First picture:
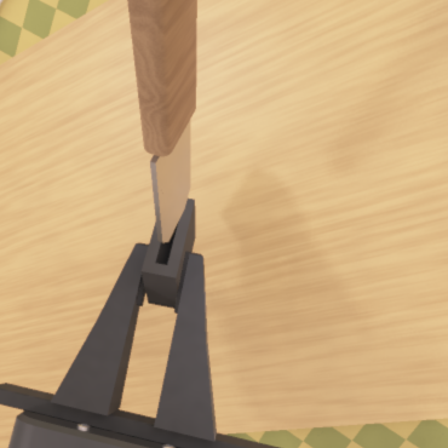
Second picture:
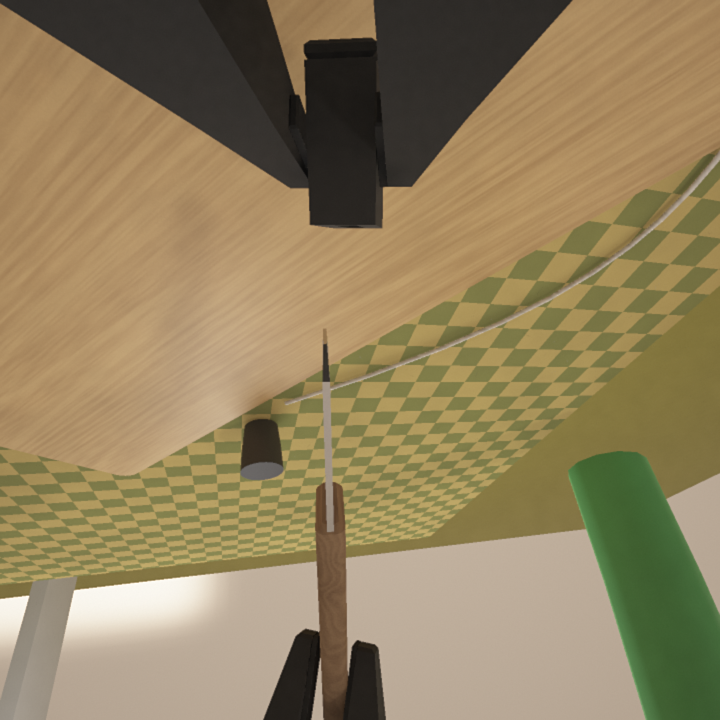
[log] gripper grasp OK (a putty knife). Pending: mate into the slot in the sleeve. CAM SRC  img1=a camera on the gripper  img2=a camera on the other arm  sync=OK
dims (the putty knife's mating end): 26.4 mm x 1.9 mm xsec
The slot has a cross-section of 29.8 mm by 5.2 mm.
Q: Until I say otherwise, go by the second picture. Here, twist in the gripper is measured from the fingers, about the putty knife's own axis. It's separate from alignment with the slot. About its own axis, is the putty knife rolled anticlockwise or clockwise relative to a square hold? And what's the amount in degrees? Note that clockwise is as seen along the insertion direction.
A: clockwise, 19°

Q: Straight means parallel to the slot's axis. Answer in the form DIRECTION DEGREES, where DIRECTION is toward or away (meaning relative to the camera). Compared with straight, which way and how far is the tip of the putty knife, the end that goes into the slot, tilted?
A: toward 2

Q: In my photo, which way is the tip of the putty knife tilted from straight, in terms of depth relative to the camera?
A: Toward the camera

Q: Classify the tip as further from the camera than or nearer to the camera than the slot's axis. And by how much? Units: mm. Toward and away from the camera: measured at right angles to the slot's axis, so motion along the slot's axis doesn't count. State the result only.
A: nearer, 9.7 mm

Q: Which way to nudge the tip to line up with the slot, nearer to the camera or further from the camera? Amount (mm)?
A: further, 9.7 mm

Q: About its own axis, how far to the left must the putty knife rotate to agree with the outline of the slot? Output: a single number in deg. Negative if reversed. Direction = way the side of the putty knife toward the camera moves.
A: +10
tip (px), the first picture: [175, 224]
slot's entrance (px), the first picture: [169, 233]
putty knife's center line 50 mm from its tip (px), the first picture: [171, 135]
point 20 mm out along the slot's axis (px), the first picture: [167, 209]
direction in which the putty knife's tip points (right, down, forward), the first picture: [0.02, 0.62, 0.78]
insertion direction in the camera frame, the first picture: [0.03, 0.60, 0.80]
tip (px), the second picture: [324, 335]
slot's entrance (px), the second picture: [352, 227]
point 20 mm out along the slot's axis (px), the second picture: [352, 301]
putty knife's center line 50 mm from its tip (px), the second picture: [329, 495]
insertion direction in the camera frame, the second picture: [0.00, -0.96, -0.28]
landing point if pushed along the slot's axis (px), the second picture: [322, 226]
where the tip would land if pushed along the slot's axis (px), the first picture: [178, 257]

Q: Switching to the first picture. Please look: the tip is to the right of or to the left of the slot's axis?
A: right
